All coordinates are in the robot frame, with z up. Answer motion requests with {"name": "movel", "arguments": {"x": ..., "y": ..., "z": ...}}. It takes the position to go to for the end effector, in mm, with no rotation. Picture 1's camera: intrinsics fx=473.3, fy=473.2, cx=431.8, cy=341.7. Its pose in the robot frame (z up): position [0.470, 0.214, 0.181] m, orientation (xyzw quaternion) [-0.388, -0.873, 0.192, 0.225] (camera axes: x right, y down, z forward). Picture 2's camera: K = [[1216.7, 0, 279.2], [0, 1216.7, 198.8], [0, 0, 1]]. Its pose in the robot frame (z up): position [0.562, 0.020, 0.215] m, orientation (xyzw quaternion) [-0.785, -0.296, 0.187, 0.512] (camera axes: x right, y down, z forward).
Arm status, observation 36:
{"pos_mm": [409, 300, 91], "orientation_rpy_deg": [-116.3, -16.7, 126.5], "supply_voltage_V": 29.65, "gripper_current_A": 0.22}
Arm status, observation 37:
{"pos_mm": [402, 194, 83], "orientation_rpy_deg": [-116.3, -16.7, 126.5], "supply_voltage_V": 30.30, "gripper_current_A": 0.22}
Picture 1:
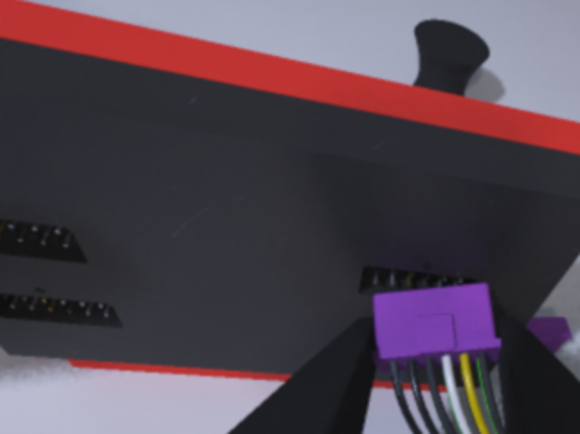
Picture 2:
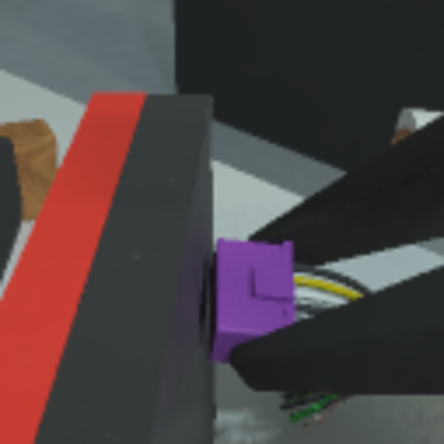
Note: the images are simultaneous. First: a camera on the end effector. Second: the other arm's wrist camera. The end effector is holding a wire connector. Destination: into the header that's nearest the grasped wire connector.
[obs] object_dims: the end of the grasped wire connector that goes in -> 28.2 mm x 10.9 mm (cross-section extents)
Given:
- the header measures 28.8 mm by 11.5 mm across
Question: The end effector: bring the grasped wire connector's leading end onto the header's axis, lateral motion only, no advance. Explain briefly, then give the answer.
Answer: Now at [402, 194, 83]
Move by [2, -3, 2]
x: 402 + 2 = 404
y: 194 - 3 = 191
z: 83 + 2 = 85
Answer: {"name": "movel", "arguments": {"x": 404, "y": 191, "z": 85}}
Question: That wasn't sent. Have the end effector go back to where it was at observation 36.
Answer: {"name": "movel", "arguments": {"x": 409, "y": 300, "z": 91}}
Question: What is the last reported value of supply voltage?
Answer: 30.30 V
